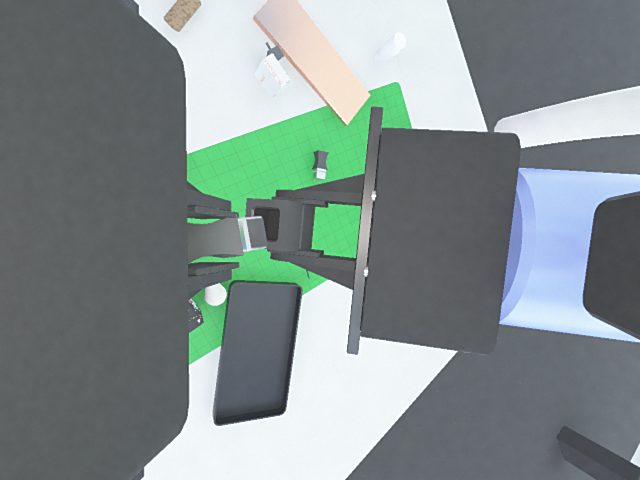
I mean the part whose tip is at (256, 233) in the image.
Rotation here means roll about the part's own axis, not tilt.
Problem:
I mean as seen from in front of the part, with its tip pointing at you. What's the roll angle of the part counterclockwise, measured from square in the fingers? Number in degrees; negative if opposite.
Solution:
-6
